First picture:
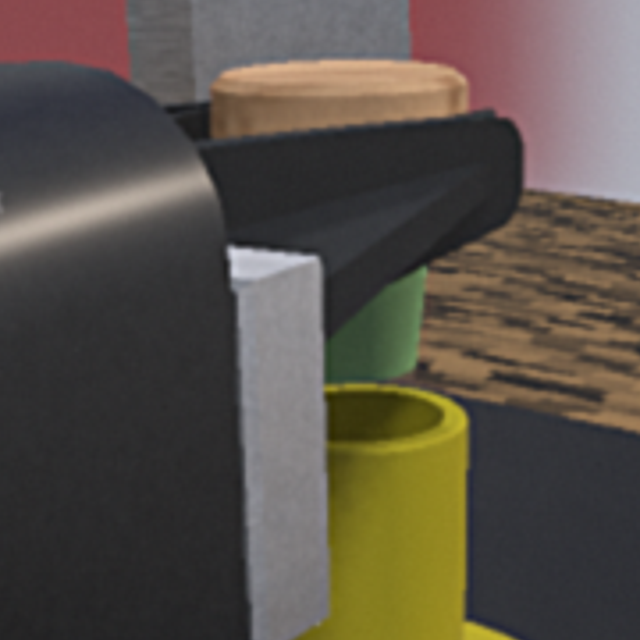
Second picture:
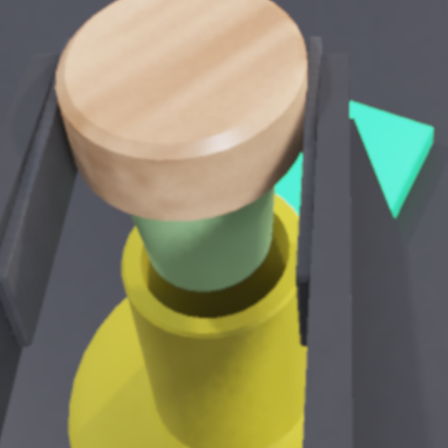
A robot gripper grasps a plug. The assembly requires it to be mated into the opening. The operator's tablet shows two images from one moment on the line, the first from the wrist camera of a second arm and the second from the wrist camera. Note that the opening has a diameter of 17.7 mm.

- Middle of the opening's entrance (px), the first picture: (356, 414)
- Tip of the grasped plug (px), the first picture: (345, 363)
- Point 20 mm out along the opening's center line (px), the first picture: (353, 219)
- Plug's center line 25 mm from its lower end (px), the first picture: (339, 110)
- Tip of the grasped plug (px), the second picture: (209, 237)
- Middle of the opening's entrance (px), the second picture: (215, 251)
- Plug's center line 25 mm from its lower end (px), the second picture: (185, 83)
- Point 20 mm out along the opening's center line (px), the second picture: (198, 140)
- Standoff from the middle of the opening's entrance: 0.6 cm
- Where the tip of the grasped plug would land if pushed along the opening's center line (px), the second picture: (214, 267)
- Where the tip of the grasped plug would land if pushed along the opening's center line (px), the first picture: (346, 420)

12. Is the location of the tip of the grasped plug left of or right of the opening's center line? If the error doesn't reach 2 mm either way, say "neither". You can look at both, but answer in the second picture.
neither

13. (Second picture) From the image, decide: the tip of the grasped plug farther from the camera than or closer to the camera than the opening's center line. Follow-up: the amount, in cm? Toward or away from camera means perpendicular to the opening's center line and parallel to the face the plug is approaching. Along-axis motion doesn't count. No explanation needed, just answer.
Closer, 0.2 cm

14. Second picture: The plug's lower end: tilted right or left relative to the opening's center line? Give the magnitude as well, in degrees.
0°

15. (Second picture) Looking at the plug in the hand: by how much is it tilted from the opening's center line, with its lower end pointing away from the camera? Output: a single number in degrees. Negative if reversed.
0

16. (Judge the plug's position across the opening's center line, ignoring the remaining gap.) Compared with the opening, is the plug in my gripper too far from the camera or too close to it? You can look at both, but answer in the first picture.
It's too close to the camera.

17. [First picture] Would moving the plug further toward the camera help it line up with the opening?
No
